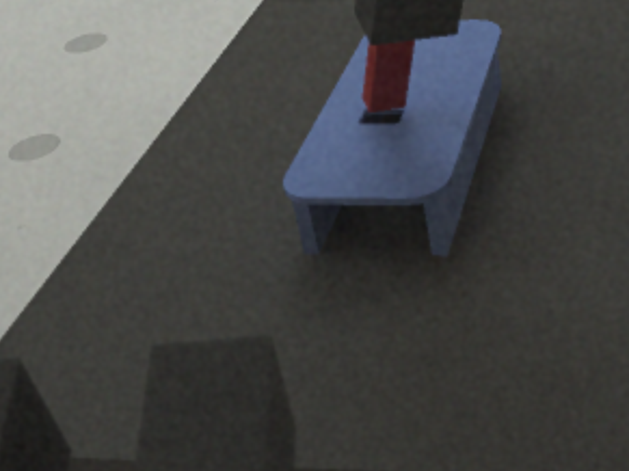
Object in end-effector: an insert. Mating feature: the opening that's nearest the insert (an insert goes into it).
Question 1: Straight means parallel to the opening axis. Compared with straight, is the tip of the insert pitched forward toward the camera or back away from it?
The tip is pitched back away from the camera.

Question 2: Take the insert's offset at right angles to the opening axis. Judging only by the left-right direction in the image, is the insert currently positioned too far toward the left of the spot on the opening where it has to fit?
No

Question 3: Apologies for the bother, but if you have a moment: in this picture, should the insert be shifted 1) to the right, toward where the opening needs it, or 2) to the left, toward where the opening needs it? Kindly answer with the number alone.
2

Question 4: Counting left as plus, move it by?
0.9 mm

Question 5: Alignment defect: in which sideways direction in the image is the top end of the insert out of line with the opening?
Right

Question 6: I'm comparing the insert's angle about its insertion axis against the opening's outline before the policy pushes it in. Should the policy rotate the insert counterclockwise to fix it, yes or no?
No.
